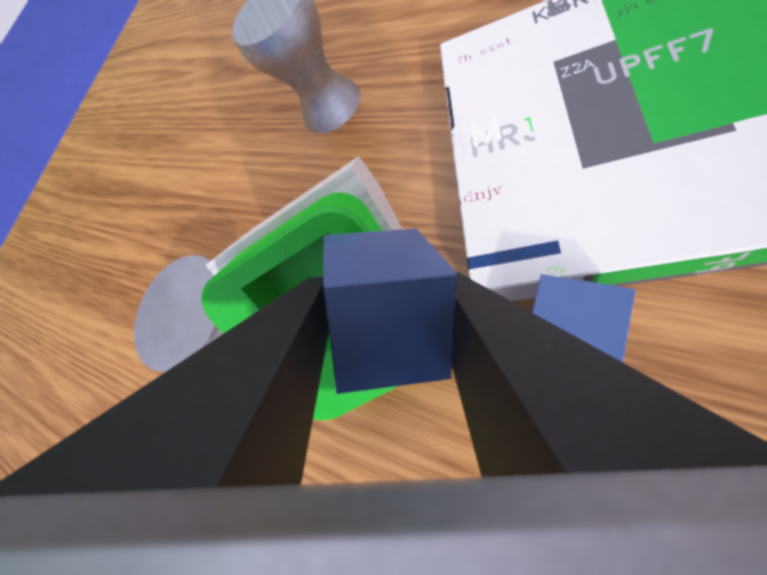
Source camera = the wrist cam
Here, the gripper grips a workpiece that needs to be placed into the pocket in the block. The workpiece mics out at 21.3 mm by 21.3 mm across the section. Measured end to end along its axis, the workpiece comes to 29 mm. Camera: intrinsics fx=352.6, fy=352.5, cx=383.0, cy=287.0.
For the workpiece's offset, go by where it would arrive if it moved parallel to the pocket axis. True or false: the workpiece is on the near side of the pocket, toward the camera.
True

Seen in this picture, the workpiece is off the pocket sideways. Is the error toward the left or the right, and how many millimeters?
Toward the right, 12.5 mm

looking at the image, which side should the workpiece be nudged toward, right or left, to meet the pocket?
left

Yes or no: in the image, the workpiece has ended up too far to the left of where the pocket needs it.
No

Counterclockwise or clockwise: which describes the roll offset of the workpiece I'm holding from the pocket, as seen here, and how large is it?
Clockwise, 30°.

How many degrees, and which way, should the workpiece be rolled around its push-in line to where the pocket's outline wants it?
30° counterclockwise.

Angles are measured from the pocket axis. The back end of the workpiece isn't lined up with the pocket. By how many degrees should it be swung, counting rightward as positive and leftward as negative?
-8°

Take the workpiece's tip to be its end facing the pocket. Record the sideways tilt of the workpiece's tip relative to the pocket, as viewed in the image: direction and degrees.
Left, 8°

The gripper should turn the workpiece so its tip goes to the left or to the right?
So the tip goes to the right.
